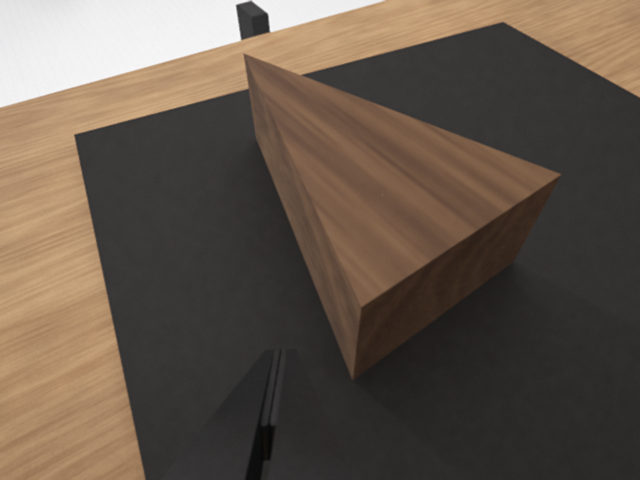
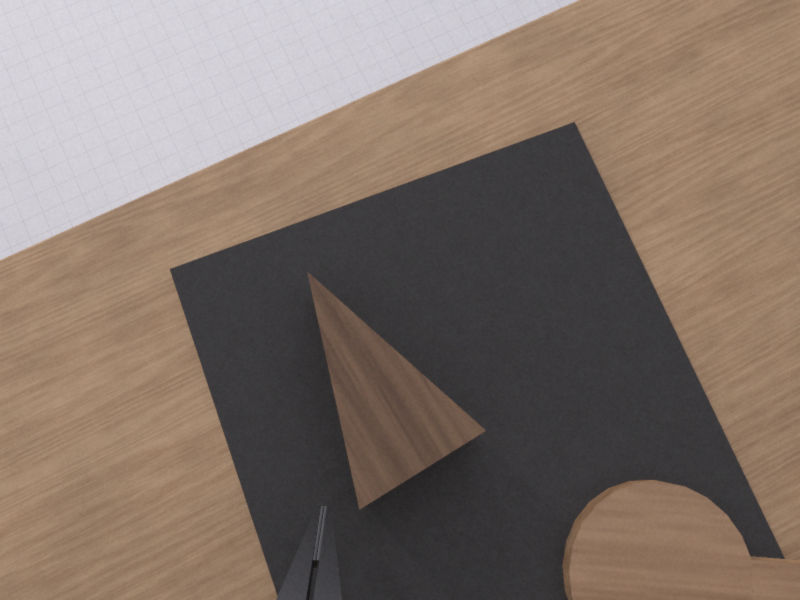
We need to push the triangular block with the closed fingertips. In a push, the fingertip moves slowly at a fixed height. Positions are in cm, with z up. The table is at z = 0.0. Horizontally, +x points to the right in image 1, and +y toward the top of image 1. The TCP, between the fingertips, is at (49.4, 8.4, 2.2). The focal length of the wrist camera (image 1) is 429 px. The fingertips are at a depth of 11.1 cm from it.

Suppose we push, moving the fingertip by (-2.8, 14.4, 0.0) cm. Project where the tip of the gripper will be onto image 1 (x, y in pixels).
(241, 75)

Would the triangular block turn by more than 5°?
No.
